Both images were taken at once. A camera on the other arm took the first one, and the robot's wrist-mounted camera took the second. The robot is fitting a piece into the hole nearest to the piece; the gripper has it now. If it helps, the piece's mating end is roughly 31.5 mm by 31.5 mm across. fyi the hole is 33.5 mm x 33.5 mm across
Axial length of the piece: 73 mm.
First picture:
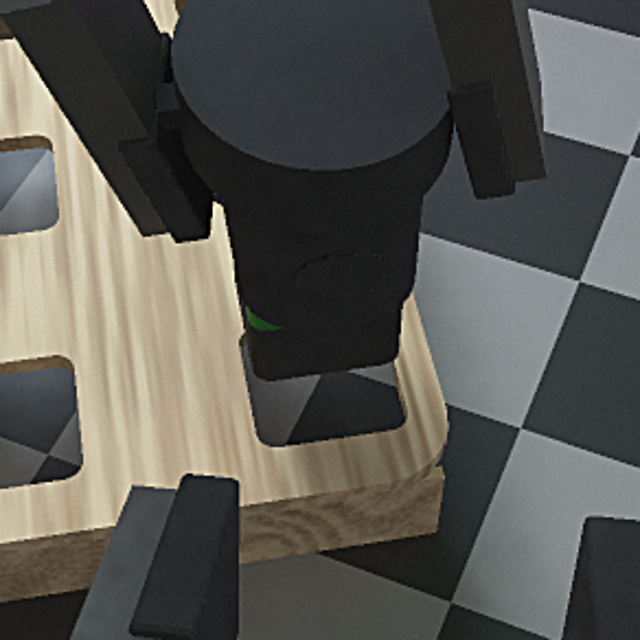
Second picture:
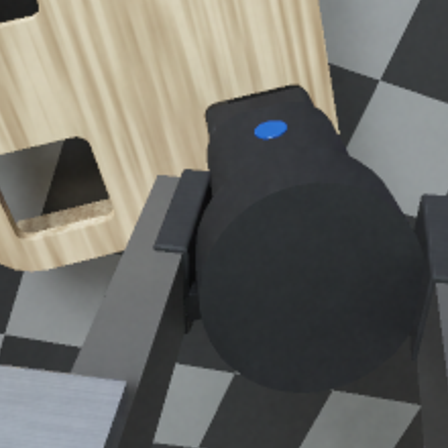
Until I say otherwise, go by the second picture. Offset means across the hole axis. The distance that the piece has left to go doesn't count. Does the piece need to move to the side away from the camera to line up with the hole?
Yes
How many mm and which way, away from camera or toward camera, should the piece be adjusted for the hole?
6 mm away from the camera.
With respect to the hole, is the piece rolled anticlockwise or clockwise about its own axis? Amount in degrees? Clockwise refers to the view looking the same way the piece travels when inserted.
0°
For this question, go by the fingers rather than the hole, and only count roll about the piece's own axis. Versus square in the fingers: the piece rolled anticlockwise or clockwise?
anticlockwise
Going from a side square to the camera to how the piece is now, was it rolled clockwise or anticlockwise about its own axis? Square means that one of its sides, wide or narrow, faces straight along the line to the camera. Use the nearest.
clockwise
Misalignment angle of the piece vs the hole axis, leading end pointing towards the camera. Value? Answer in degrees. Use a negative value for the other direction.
0
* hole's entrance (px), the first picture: (321, 377)
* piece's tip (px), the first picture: (315, 318)
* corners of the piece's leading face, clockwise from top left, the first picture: (236, 276), (369, 258), (397, 363), (257, 383)
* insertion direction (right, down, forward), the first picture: [-0.01, 0.57, 0.82]
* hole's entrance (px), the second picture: (263, 138)
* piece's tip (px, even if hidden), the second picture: (264, 140)
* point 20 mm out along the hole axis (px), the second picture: (273, 168)
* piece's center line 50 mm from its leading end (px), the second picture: (295, 235)
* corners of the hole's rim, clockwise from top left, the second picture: (201, 105), (304, 81), (319, 168), (224, 192)
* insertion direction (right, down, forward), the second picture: [-0.16, -0.46, 0.87]
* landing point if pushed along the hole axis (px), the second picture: (258, 122)
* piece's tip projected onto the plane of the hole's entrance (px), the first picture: (315, 355)
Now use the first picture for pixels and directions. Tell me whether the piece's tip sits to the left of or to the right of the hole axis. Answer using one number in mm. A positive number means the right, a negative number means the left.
-2
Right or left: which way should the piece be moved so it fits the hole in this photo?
right
